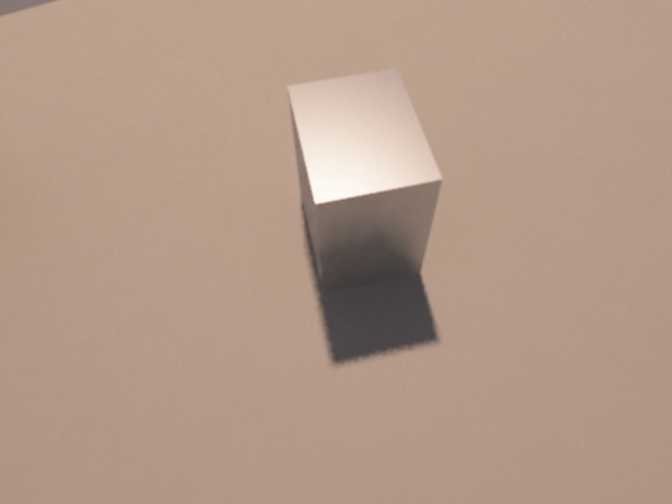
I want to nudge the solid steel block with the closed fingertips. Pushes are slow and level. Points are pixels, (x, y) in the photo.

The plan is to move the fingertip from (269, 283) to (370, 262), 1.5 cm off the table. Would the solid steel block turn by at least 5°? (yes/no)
yes
